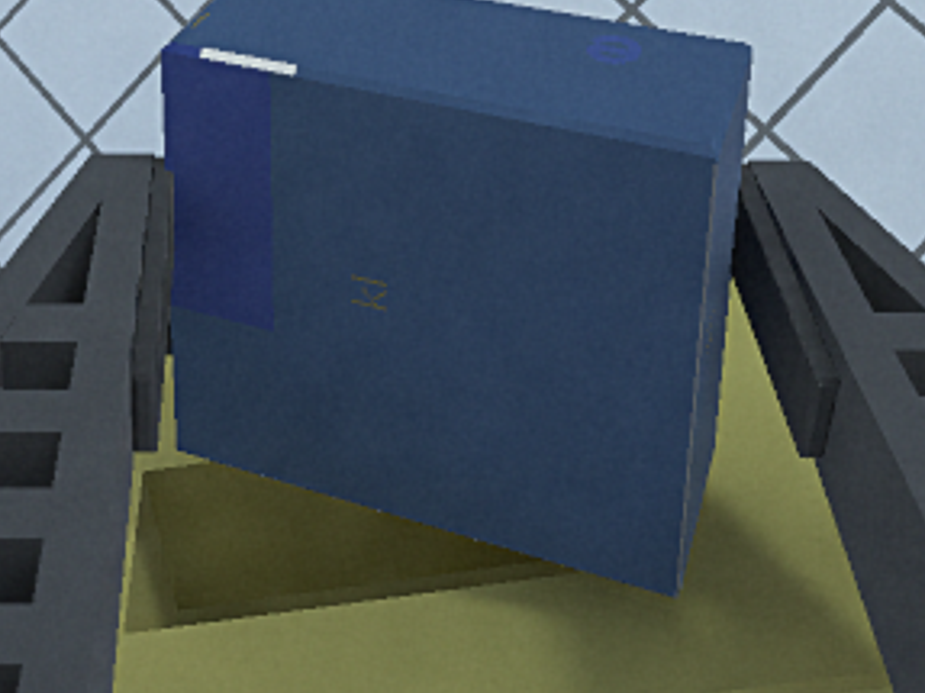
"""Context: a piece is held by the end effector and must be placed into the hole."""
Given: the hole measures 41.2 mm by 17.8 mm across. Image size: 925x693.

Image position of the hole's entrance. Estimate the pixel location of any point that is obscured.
[378, 513]
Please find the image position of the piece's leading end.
[444, 455]
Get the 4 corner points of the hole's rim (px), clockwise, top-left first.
[142, 471], [608, 405], [651, 562], [123, 634]
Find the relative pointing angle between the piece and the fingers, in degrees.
96.2
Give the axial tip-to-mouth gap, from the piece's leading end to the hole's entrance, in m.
0.0058
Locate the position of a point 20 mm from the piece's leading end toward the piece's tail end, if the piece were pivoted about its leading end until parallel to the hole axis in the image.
[408, 246]
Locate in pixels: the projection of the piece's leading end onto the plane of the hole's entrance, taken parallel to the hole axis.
[454, 511]
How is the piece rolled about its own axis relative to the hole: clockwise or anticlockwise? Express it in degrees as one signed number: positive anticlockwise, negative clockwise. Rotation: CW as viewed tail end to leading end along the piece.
-22.8
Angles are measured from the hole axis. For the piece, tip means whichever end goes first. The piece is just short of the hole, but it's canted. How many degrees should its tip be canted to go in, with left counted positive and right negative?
-9.3°
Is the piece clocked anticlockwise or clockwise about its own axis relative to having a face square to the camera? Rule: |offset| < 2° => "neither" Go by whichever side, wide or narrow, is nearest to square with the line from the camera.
Clockwise
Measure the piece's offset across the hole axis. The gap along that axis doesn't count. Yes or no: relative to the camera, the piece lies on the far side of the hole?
No
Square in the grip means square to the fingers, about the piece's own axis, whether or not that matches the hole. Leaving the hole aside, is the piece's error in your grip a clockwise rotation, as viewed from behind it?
Yes
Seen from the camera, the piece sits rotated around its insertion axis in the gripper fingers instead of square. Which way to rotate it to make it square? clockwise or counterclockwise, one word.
counterclockwise
